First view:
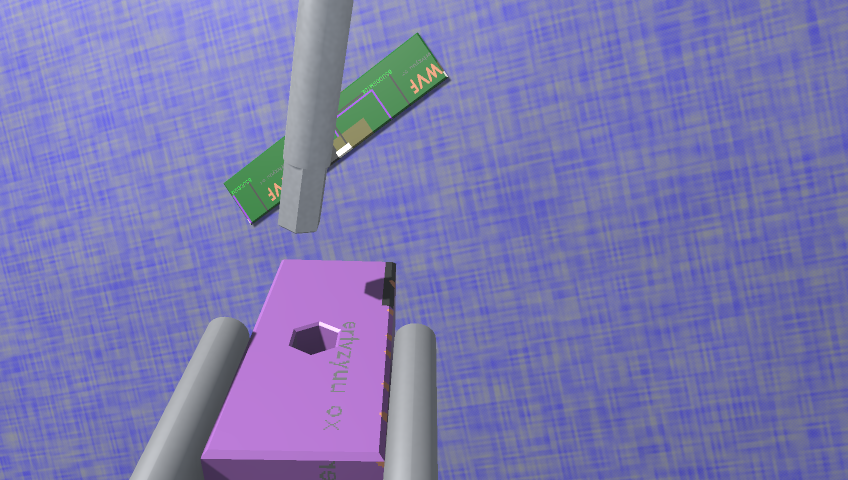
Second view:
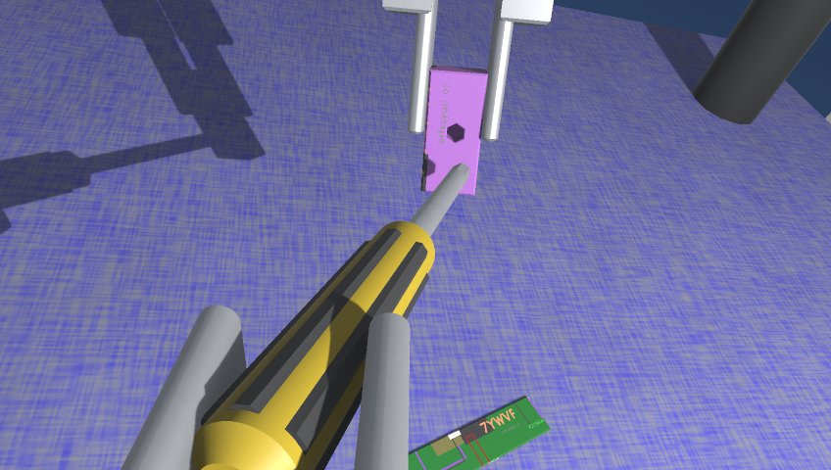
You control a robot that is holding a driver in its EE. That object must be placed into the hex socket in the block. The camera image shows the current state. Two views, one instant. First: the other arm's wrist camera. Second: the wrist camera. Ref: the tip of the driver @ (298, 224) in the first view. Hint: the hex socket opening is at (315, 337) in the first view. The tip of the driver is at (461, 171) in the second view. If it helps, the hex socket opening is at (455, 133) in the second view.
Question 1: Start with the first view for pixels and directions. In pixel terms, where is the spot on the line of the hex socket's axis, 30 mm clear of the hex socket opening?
(302, 124)
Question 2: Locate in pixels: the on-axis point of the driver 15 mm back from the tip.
(311, 124)
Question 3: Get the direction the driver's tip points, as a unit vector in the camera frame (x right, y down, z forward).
[-0.21, 0.86, 0.46]
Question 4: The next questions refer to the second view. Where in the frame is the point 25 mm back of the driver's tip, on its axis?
(446, 191)
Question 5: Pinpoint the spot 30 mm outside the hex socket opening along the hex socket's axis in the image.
(453, 154)
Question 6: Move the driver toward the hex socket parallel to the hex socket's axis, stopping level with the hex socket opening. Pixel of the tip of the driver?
(461, 161)
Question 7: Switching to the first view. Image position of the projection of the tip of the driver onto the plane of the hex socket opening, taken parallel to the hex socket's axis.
(304, 297)
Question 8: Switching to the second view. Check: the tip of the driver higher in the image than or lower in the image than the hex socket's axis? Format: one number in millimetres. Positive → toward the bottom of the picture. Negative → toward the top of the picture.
10.1
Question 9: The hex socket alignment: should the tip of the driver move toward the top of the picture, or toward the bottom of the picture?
up
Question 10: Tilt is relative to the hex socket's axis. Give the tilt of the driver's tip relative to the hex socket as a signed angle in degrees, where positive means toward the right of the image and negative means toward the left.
+9.8°
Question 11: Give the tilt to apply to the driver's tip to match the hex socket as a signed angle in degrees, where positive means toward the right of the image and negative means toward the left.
-9.8°
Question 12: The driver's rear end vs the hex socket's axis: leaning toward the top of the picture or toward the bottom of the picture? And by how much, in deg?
1.4° up
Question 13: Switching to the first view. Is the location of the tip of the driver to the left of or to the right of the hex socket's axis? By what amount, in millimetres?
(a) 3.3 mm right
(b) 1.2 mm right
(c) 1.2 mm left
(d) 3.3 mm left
c
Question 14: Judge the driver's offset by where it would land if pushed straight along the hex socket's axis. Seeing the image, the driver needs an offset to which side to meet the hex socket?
The right
